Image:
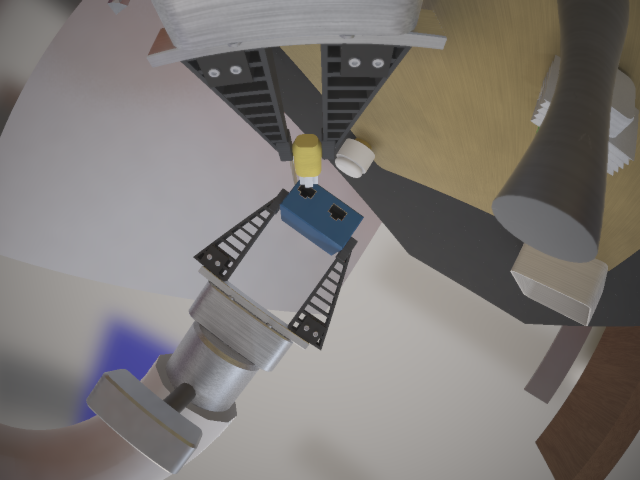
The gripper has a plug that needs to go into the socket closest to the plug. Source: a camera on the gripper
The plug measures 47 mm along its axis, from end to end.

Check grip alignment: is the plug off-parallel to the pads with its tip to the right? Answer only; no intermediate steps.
No
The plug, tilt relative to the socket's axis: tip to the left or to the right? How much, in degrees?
Right, 7°
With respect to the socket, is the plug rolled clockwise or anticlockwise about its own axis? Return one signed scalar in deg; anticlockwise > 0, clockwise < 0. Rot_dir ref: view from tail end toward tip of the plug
36
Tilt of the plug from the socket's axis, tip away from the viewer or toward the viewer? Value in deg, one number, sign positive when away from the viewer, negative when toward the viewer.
-5
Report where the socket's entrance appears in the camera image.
(307, 190)
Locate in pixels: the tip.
(309, 179)
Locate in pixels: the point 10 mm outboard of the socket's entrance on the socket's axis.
(307, 186)
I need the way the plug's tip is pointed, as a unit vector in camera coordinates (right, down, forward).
[0.00, 0.28, 0.96]
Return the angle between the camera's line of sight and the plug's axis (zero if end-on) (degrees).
26°
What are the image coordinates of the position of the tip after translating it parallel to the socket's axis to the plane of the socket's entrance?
(306, 190)
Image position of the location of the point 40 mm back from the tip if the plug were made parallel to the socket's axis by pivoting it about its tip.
(314, 155)
